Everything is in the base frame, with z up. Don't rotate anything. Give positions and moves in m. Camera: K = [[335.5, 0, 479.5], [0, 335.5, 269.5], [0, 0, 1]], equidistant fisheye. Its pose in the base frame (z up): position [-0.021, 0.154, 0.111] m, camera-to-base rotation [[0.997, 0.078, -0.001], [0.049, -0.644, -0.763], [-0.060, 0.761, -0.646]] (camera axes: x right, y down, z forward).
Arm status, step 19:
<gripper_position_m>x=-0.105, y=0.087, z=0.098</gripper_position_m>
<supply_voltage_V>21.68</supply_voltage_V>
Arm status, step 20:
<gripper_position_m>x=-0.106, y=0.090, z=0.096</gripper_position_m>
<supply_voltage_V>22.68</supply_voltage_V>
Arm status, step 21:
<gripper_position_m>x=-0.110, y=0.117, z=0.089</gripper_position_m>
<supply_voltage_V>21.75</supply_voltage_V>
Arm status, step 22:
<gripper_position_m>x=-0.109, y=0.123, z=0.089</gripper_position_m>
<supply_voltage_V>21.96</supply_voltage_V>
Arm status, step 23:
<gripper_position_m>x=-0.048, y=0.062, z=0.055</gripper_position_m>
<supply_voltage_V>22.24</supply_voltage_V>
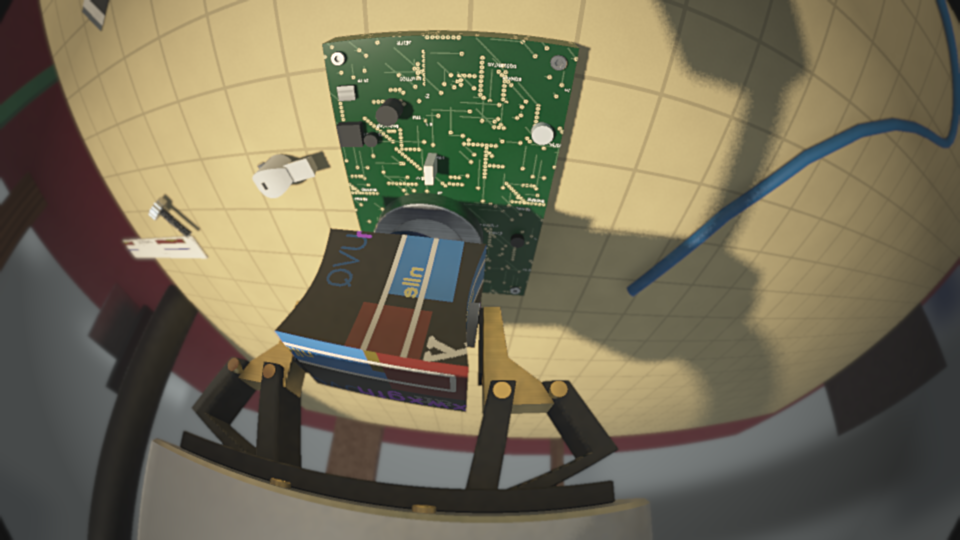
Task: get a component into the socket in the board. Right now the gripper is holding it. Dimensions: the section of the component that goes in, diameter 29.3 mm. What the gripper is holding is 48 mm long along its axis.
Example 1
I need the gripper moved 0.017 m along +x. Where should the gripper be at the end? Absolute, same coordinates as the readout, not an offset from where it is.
x=-0.031, y=0.062, z=0.055
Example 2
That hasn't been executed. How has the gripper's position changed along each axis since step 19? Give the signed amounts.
x=0.057, y=-0.025, z=-0.043
